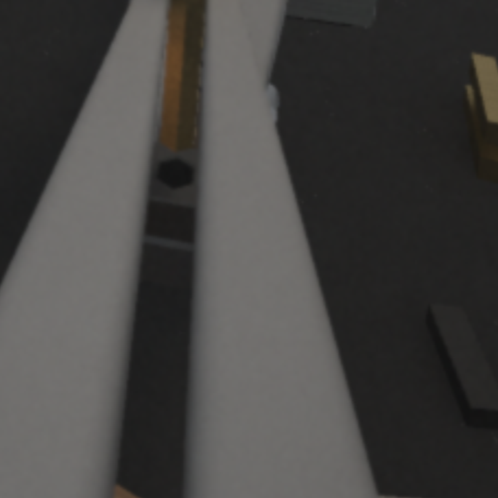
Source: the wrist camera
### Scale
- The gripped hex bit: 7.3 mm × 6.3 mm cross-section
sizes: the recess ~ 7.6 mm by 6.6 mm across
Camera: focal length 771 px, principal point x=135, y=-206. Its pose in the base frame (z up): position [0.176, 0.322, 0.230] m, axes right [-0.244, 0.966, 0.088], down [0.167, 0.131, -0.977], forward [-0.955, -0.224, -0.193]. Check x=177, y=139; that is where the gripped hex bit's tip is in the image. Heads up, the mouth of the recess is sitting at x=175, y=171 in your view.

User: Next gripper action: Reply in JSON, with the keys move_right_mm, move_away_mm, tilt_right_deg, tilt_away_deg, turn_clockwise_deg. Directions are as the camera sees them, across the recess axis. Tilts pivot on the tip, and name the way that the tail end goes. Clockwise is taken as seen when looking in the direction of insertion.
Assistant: {"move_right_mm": 0.1, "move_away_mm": -0.1, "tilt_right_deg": 0, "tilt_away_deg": 0, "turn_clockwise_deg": 0}

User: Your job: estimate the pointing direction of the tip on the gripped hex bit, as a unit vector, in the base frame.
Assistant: [-0.18, 0.00, -0.98]

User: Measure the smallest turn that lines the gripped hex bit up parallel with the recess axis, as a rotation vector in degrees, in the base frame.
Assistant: [0, 0, 0]

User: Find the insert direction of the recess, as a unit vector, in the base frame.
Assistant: [-0.18, 0.00, -0.98]

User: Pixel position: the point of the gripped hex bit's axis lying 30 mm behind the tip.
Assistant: x=187, y=9

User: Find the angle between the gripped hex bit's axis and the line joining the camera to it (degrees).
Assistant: 45°

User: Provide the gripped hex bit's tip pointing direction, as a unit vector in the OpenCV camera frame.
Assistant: [-0.04, 0.93, 0.36]

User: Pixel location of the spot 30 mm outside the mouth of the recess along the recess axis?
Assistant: x=185, y=46

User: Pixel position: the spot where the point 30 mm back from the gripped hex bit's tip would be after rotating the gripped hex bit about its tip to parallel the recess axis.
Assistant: x=188, y=9

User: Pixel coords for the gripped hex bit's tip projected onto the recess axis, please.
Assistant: x=178, y=139

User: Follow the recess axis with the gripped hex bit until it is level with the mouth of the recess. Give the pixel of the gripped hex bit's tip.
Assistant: x=175, y=171
